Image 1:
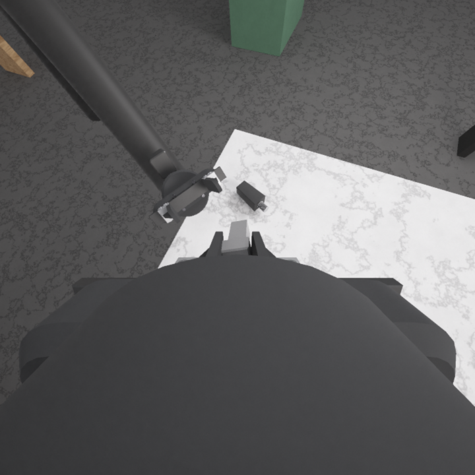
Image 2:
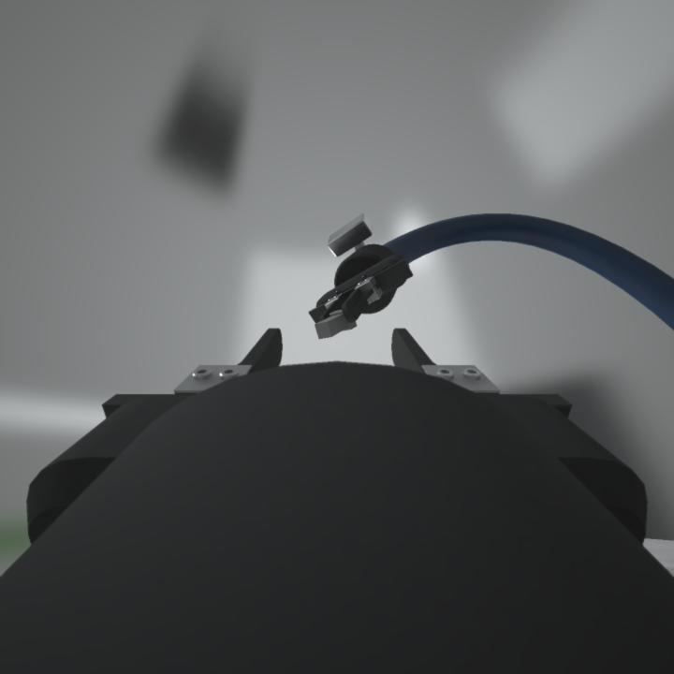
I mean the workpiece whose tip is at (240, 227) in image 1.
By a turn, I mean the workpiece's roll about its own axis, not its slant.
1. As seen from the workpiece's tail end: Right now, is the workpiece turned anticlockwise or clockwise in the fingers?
Anticlockwise
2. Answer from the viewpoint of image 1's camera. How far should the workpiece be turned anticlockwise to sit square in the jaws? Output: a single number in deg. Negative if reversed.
-13
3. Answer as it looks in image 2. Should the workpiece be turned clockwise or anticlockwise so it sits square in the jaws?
Anticlockwise
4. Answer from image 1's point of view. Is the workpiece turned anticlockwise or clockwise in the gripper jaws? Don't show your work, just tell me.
Anticlockwise
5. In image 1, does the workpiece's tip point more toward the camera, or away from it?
Away
